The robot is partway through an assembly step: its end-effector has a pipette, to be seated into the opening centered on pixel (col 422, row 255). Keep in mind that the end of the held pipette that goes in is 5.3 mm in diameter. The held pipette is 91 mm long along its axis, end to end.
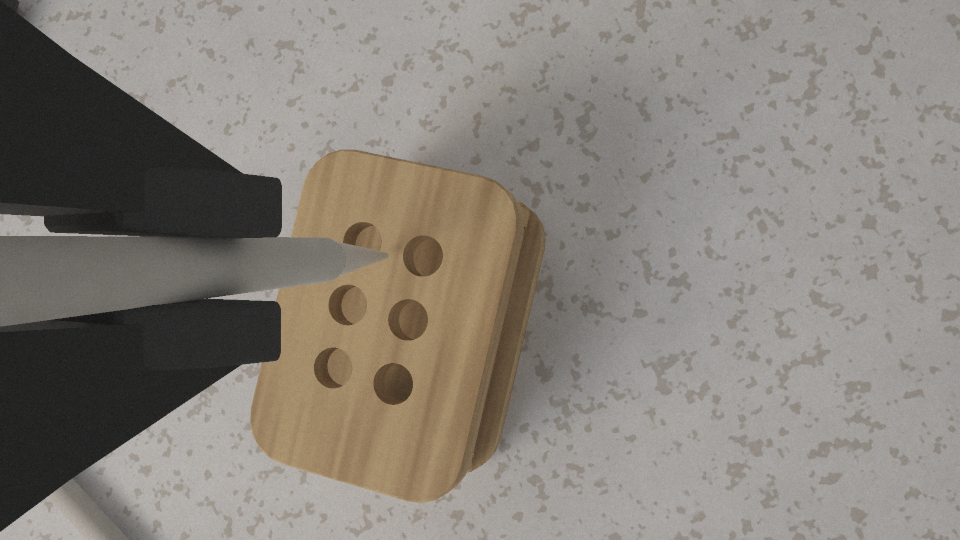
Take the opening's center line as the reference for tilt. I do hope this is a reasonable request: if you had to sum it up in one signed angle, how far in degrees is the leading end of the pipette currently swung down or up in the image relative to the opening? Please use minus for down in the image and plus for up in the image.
+5°
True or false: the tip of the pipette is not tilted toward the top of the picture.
False
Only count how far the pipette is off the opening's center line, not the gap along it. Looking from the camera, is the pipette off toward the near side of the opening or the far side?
Far side
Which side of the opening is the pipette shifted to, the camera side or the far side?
The far side, 6 mm.
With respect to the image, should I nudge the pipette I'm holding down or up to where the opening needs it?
up
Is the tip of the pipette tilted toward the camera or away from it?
away
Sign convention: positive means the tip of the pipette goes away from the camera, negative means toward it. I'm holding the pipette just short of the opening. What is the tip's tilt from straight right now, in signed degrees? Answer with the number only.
3
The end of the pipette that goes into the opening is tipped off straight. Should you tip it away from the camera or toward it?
toward
